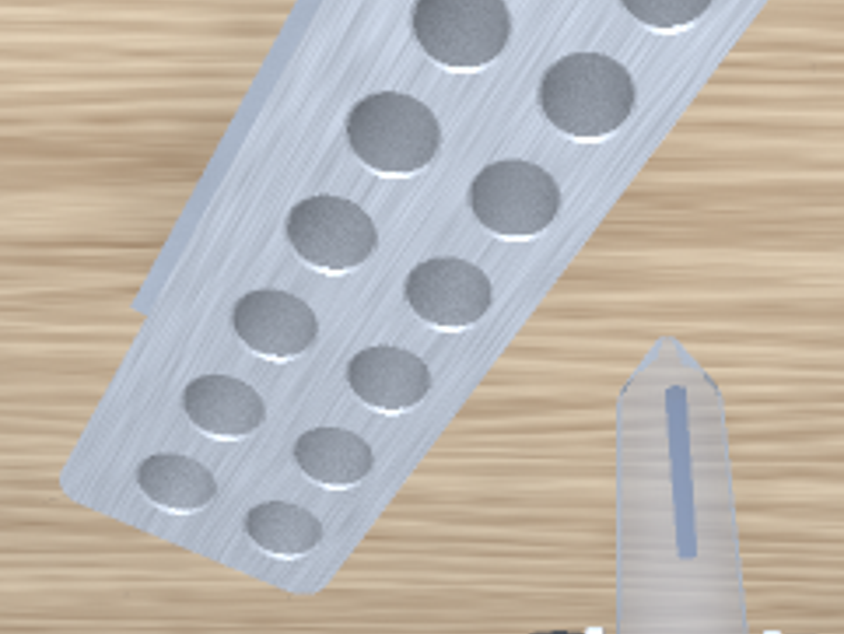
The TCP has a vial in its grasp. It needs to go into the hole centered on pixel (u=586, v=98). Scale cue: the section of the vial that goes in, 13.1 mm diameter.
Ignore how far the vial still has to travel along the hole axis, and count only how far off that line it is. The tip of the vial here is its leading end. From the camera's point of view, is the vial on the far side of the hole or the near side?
The far side
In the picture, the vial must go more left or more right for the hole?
More left
